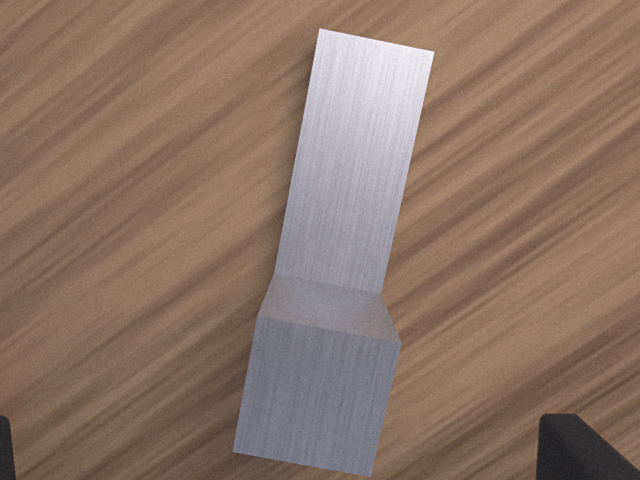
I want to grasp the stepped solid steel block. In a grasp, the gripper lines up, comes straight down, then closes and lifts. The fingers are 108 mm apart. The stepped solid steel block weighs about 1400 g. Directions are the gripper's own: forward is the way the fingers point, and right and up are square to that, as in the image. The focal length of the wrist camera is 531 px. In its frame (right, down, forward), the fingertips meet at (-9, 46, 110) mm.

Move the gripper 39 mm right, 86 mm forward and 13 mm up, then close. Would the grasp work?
Yes

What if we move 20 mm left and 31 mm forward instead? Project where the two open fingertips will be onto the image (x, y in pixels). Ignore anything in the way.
(6, 397) and (415, 396)

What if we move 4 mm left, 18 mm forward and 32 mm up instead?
(30, 290) and (497, 288)
